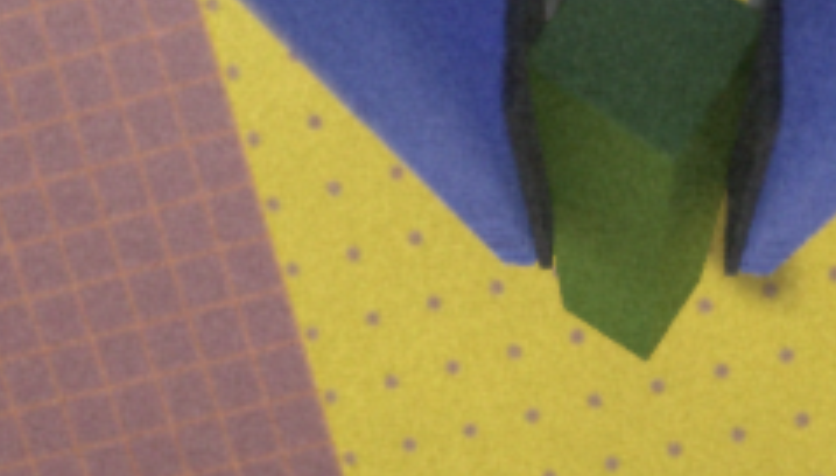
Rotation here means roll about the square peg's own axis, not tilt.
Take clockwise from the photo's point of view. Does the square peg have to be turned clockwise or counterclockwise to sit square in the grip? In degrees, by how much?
counterclockwise, 32°
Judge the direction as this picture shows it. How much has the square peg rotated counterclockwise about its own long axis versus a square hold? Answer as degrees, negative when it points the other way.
-32
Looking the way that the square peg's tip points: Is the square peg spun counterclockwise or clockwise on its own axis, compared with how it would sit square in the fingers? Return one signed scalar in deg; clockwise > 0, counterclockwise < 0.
32
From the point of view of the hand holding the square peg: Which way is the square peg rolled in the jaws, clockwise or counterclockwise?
clockwise
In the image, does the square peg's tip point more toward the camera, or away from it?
away
